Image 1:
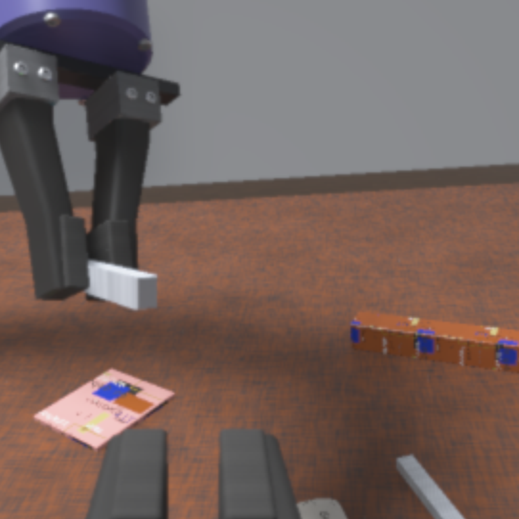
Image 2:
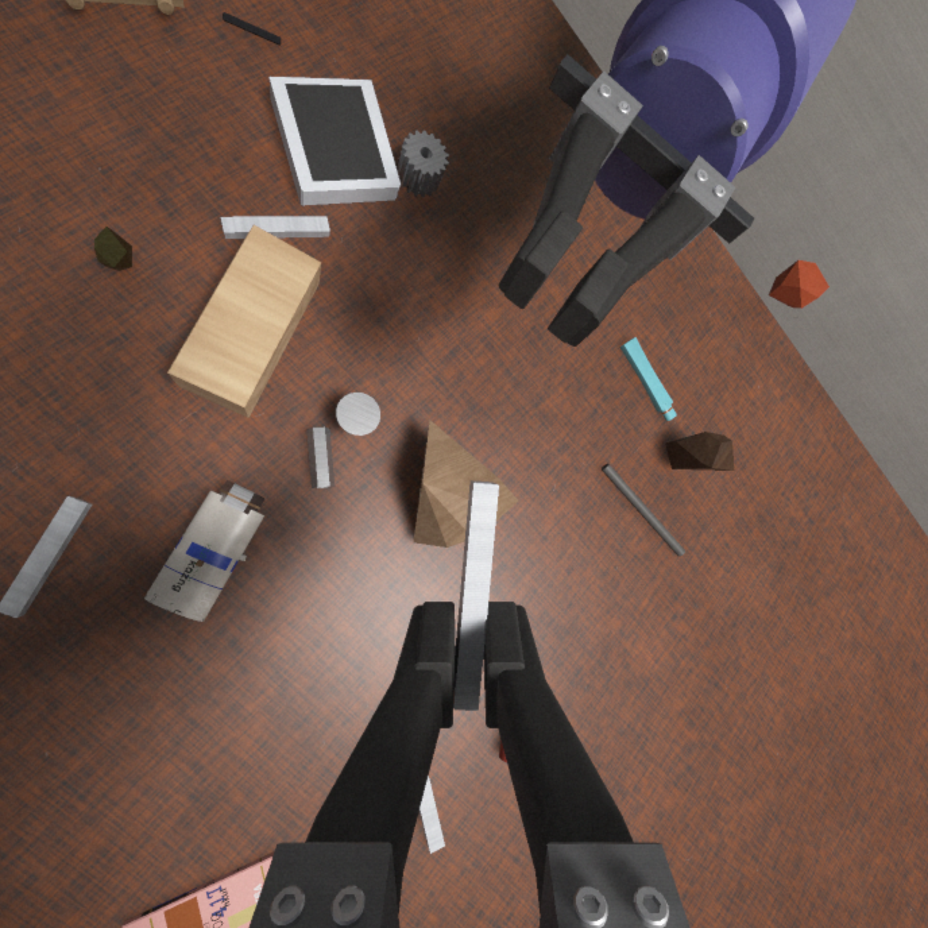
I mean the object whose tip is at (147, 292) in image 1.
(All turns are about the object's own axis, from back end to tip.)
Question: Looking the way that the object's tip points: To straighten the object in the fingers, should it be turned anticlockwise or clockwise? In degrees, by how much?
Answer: Anticlockwise, 6 degrees
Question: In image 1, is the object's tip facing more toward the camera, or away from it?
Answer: Toward
